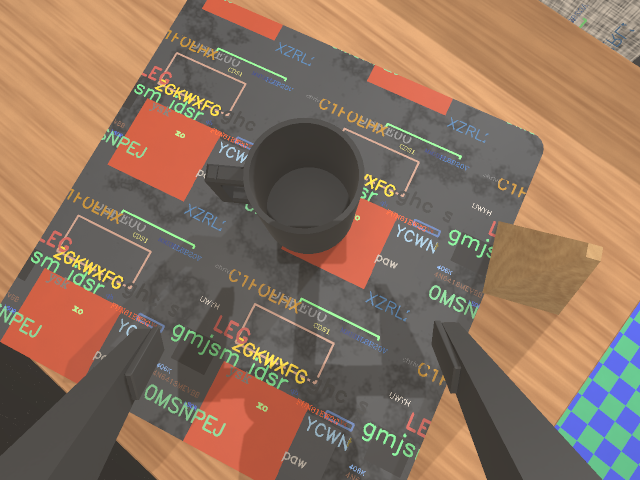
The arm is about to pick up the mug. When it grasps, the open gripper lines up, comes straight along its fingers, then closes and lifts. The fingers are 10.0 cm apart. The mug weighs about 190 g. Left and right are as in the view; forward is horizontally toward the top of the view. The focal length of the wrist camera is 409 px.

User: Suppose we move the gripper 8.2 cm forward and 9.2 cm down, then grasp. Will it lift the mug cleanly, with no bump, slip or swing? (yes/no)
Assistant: yes

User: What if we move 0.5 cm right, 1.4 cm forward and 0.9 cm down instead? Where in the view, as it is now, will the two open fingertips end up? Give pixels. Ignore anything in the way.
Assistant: (184, 300) and (436, 294)

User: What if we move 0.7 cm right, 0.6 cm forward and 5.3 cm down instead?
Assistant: (217, 319) and (416, 315)

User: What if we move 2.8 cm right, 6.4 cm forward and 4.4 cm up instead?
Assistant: (213, 121) and (558, 113)

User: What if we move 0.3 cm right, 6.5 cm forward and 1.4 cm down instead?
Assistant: (192, 182) and (424, 177)
